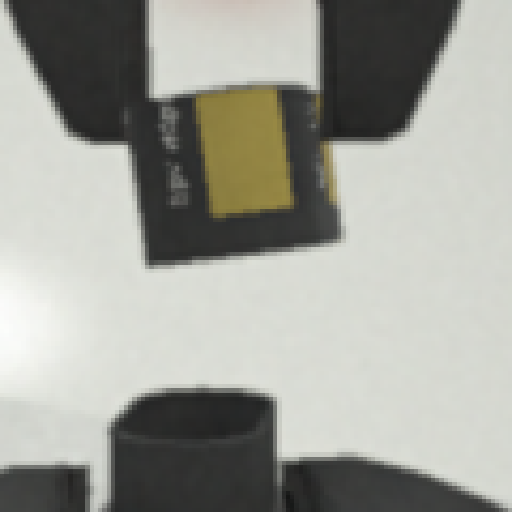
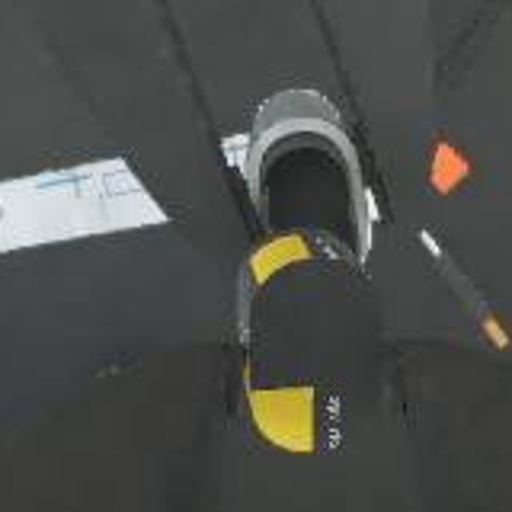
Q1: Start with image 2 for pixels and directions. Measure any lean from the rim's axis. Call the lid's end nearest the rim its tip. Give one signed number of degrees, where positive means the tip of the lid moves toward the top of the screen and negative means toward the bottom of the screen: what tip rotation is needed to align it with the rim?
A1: -3

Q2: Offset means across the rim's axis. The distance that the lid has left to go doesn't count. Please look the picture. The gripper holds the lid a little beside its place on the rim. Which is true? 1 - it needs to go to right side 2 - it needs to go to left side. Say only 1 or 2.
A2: 1

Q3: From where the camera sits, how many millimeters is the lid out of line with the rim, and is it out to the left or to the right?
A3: 2.0 mm, to the left

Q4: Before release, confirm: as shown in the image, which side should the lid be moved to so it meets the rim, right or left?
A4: Right

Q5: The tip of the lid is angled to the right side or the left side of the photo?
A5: It is angled to the left side.

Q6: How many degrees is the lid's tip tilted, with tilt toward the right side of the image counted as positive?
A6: -8°

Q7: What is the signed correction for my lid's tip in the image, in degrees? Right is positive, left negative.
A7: 8°

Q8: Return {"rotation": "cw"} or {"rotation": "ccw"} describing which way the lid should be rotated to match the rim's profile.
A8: {"rotation": "ccw"}

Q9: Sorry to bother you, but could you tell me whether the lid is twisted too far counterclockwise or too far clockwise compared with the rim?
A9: Clockwise

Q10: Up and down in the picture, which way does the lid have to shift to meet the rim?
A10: Up

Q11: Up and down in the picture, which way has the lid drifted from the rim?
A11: Down
